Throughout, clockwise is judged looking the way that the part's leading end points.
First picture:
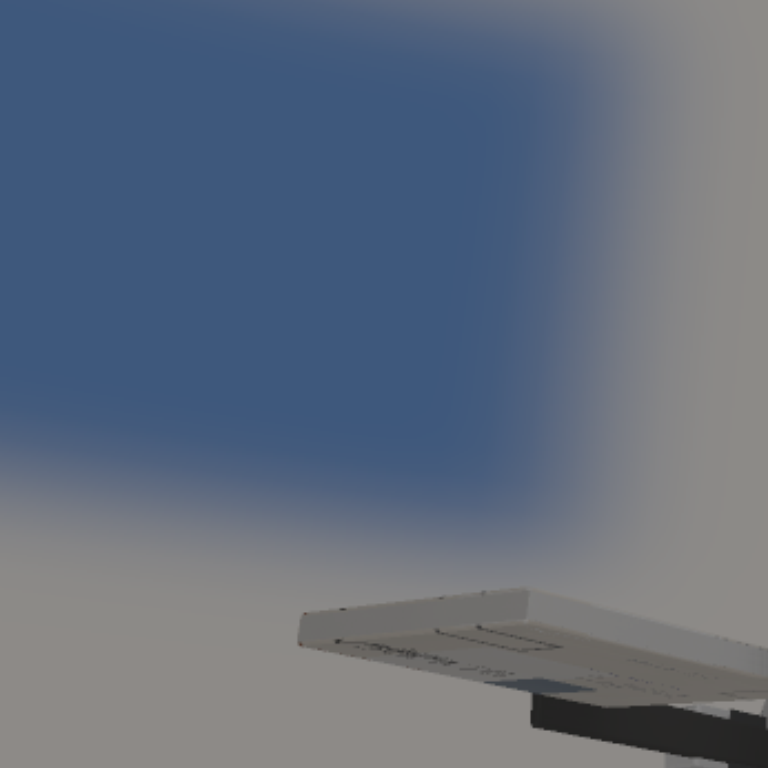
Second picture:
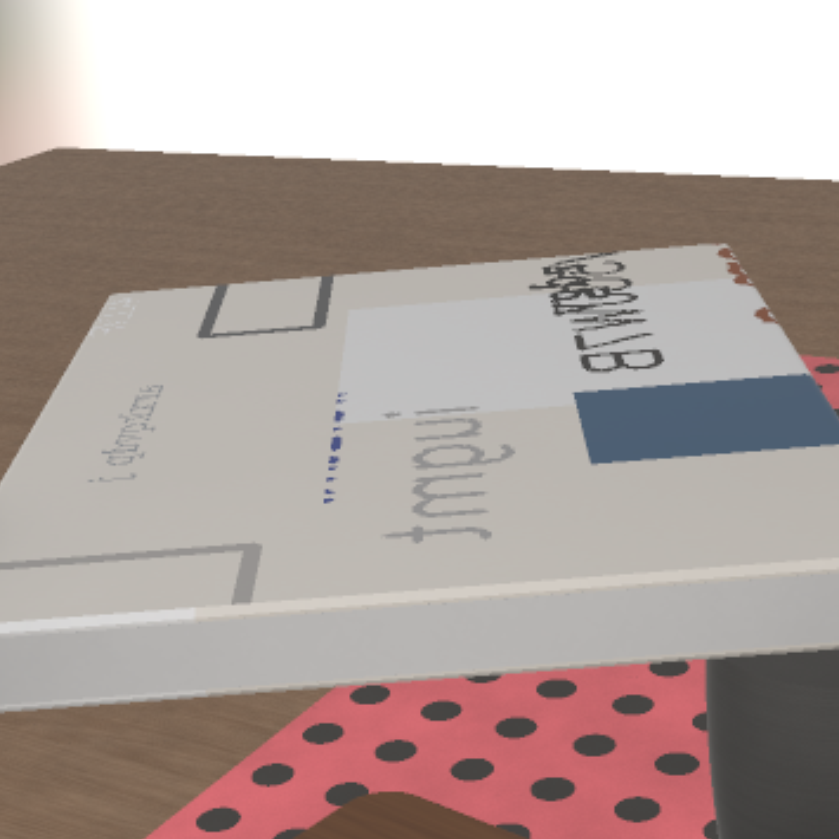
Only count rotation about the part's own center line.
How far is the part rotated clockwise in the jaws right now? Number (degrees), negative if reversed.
-5
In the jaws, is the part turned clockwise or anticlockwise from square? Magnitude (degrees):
anticlockwise, 5°
